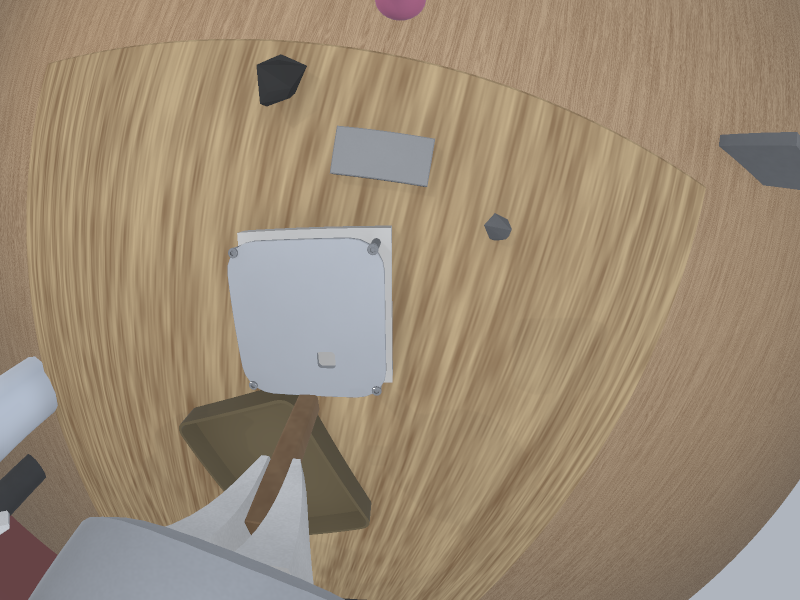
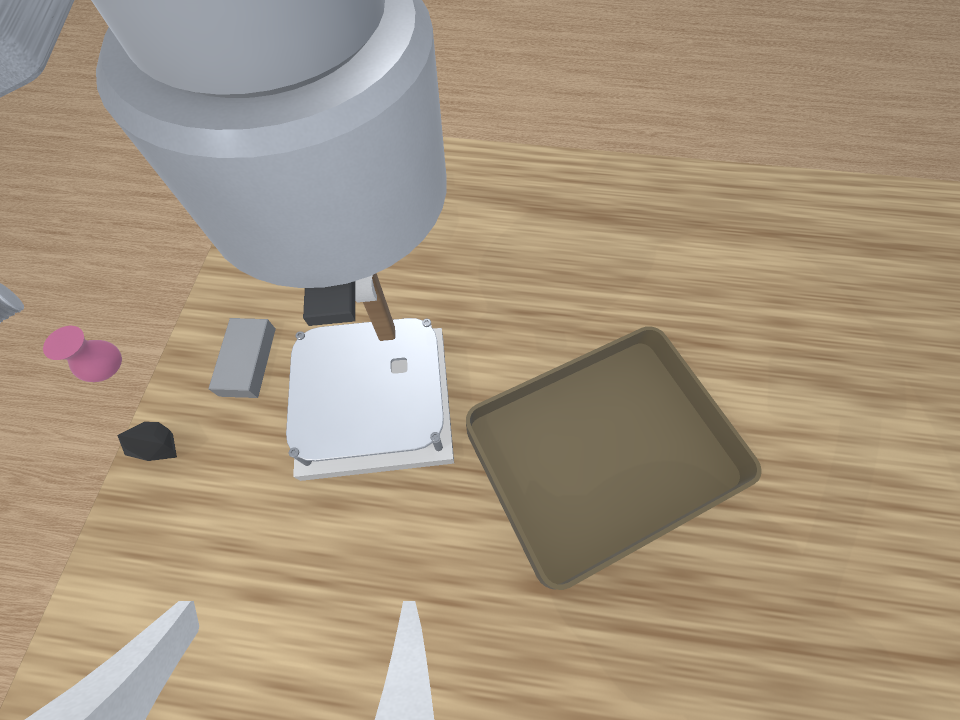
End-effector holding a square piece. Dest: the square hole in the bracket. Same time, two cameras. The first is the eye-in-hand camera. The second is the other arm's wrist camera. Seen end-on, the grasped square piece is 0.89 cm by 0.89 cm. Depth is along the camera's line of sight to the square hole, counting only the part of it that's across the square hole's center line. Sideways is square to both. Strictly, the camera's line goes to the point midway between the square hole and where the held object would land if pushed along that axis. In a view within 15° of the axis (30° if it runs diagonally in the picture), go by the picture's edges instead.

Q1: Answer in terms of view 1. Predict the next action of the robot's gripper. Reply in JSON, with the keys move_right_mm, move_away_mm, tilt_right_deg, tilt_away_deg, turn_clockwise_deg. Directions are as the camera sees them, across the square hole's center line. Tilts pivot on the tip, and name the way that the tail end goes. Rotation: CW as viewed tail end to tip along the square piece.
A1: {"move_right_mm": -0.3, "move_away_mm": -0.2, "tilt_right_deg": 0, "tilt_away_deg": 0, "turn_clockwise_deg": 0}
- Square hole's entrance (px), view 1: (326, 360)
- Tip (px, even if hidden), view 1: (309, 402)
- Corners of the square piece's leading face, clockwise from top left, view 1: (299, 394), (316, 395), (318, 410), (301, 409)
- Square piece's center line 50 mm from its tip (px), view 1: (278, 483)
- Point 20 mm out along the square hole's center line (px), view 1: (318, 378)
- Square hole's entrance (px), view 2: (399, 365)
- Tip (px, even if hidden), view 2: (387, 333)
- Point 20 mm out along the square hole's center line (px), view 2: (393, 351)
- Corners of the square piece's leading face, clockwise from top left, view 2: (379, 327), (394, 325), (394, 339), (379, 340)
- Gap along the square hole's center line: 41.0 mm
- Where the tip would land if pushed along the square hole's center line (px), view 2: (399, 365)
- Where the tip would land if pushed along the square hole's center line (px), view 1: (326, 360)
